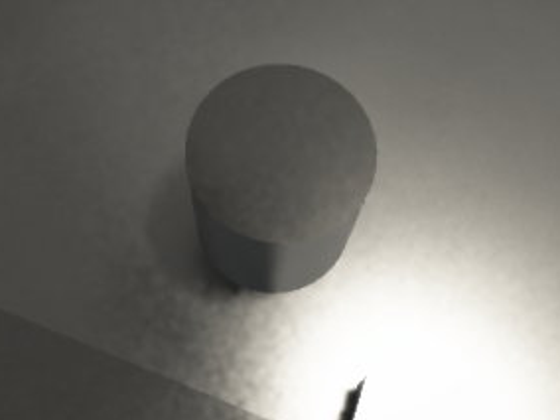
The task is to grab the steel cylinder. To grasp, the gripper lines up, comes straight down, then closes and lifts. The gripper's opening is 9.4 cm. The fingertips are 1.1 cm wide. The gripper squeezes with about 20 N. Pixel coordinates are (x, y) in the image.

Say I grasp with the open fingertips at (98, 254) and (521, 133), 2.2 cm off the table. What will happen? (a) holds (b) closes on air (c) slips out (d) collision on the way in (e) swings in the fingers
a
